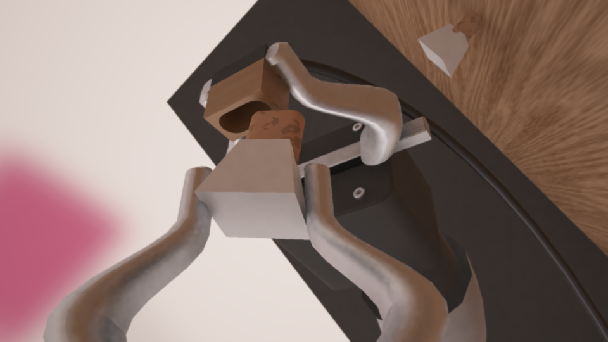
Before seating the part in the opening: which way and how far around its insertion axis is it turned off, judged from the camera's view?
clockwise 23°
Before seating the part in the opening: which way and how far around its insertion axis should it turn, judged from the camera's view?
counterclockwise 23°
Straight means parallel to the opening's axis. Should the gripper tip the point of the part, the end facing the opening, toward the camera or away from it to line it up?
Away from it
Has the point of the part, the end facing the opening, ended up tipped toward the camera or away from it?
Toward the camera
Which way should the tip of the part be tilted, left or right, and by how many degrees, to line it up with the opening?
Left, 6 degrees
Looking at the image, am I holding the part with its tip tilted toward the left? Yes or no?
No
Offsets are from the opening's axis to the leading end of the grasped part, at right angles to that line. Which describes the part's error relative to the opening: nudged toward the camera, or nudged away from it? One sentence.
It's nudged toward the camera.
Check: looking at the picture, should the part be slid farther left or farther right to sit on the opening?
Farther left
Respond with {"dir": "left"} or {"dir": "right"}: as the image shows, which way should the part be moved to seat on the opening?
{"dir": "left"}
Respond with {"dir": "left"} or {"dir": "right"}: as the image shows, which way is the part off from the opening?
{"dir": "right"}
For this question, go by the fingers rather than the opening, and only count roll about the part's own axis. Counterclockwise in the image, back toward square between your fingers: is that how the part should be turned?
No
